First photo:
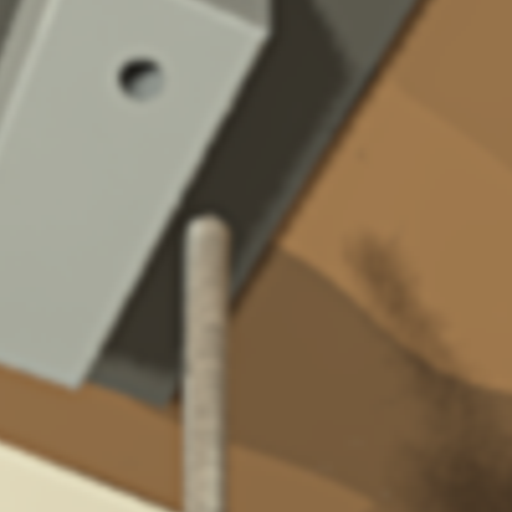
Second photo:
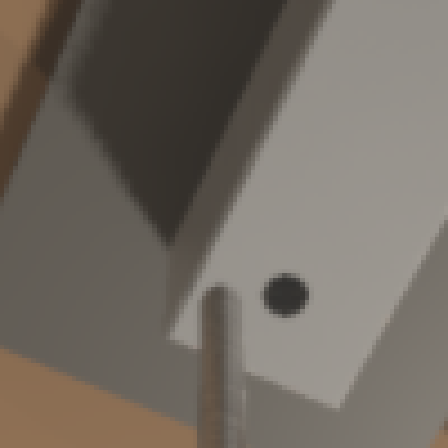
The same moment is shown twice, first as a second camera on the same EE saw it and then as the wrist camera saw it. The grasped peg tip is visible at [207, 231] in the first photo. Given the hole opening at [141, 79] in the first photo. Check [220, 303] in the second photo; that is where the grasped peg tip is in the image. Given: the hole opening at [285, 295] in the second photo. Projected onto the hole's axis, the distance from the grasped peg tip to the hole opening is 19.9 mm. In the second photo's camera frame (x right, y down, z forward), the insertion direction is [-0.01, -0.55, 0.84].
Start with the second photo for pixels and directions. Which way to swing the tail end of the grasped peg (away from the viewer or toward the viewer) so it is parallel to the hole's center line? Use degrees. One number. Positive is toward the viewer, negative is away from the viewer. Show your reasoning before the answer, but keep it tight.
If it were straight, the grasped peg would be seen about 23° from end-on
It's seen about 20° from end-on
Its tail end leans 23 - 20 = 3° toward the viewer, so its tip points away from the viewer
Answer: -3
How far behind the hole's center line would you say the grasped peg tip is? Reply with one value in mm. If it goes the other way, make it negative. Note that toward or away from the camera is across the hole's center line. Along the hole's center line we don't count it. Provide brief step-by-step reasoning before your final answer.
The second photo: tip at [220, 303], hole at [285, 295]
The first photo: tip at [207, 231], hole at [141, 79]
Let g be the gap along the axis, d the offset away from the second photo's camera, and s the offset to the right in the second photo
s ≈ -7.9 mm
In the second photo it looks 0.0 mm out along the axis: 0.39 g + 0.92 d + 0.04 s = 0.0
In the first photo it looks 16.2 mm out along the axis: 0.53 g - 0.84 d + 0.13 s = 16.2
Solving: g = 19.8 mm, d = -8.0 mm
Answer: -8.0
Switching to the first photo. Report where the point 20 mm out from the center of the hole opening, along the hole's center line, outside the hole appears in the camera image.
[135, 177]
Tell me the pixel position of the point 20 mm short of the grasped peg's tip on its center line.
[207, 350]
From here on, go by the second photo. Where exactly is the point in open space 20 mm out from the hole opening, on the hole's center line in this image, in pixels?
[292, 362]
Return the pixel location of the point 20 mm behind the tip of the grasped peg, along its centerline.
[221, 370]
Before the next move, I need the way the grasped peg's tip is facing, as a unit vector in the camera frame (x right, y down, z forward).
[-0.01, -0.50, 0.86]
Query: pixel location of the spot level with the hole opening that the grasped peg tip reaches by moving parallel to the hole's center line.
[219, 240]
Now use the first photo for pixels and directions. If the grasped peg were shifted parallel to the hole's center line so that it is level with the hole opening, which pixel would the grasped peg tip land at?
[208, 133]
